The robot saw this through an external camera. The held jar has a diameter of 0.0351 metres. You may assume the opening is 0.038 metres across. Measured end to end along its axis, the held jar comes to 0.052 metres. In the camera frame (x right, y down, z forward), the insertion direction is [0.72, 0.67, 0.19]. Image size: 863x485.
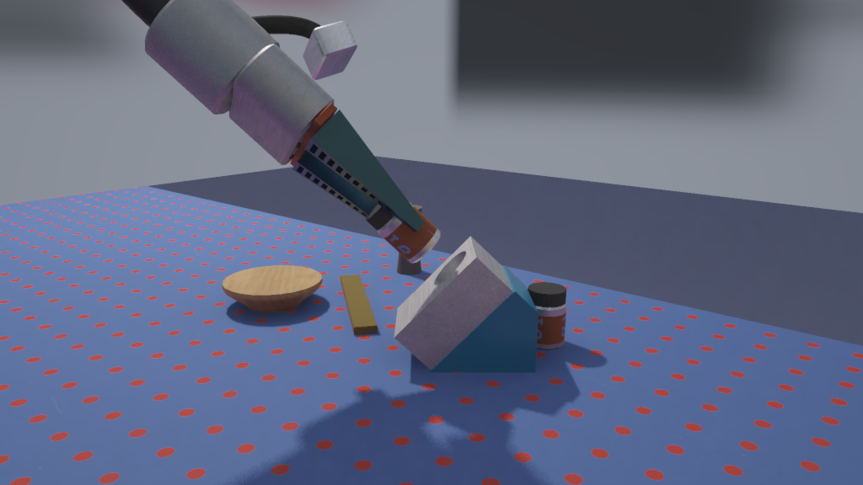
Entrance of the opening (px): [449, 268]
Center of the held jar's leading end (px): [426, 248]
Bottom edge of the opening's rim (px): [434, 284]
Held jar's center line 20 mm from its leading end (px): [409, 231]
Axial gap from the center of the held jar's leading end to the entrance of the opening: 27.3 mm
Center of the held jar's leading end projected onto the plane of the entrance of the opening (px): [451, 270]
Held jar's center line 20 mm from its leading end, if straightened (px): [408, 231]
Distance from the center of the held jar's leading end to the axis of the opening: 9.8 mm
